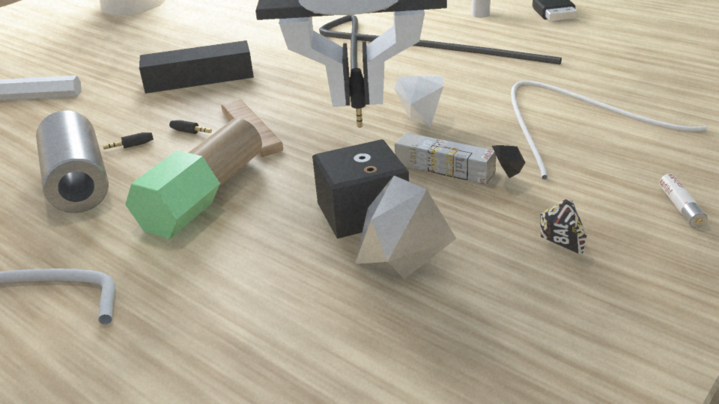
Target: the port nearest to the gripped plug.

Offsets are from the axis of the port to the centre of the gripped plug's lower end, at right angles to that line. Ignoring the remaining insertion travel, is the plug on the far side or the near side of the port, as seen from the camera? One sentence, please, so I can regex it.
It is on the far side.
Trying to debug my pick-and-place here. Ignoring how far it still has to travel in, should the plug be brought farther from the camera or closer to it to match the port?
Closer
